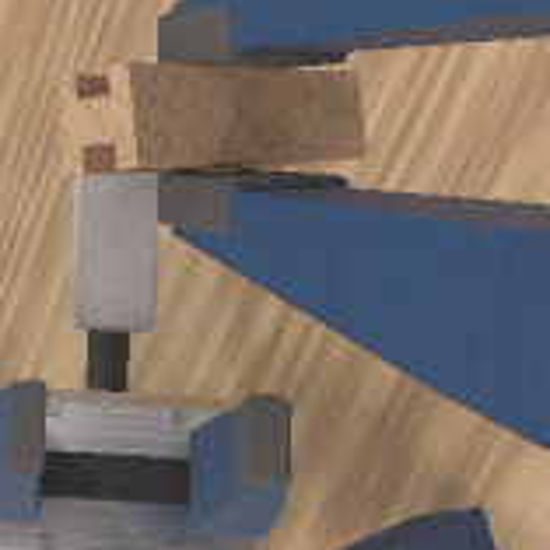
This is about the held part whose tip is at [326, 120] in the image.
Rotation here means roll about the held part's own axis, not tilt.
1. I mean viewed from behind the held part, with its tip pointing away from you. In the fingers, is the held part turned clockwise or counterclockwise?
counterclockwise
